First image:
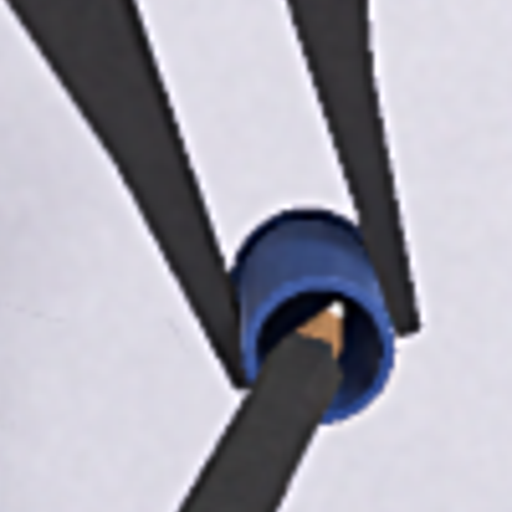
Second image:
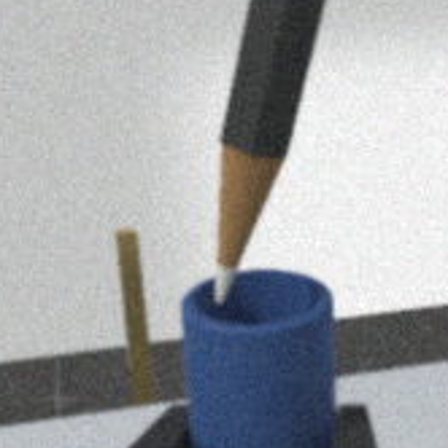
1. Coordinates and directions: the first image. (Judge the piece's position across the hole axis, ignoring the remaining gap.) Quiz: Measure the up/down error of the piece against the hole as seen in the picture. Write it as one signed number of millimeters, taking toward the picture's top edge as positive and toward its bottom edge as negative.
+6.4 mm

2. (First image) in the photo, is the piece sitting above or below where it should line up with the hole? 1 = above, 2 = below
1

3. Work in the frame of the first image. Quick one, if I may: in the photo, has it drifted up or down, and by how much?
Up, 6.4 mm

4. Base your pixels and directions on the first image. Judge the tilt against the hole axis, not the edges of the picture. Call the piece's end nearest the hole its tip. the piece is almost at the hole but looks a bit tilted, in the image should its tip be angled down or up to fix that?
its tip should be angled down.

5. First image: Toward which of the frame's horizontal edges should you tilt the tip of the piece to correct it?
Toward the bottom edge

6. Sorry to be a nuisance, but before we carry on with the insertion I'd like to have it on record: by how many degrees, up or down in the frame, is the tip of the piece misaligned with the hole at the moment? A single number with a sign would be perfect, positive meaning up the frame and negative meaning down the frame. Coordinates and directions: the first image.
+7°

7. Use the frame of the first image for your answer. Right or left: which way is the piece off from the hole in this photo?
It's off to the right.

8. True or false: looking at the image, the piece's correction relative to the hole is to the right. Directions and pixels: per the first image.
False

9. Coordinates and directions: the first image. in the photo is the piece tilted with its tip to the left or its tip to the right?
right

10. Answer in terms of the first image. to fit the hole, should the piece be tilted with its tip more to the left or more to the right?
left

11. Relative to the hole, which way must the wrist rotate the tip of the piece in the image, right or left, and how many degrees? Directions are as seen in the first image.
Left, 13 degrees
